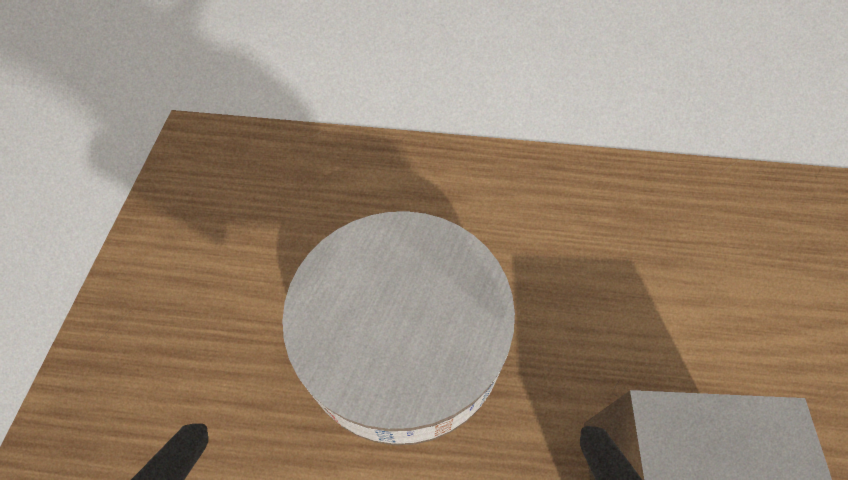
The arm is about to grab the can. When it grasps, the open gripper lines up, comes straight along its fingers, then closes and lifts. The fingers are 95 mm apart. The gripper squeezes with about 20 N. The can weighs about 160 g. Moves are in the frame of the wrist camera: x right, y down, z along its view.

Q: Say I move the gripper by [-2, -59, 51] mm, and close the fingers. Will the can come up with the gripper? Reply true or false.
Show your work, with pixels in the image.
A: Open fingertips: [264, 214] and [530, 215]
Their height above the table: 57 mm
Way in: clear.
Between the pads: nothing. They close 27 mm to the side of it.
Answer: false

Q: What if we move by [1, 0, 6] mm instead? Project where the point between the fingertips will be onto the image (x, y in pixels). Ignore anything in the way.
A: [399, 426]

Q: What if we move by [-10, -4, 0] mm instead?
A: [356, 421]

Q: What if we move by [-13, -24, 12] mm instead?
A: [348, 332]

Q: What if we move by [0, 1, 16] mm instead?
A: [397, 416]

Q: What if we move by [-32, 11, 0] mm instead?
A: [268, 479]

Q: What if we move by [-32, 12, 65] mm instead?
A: [319, 402]
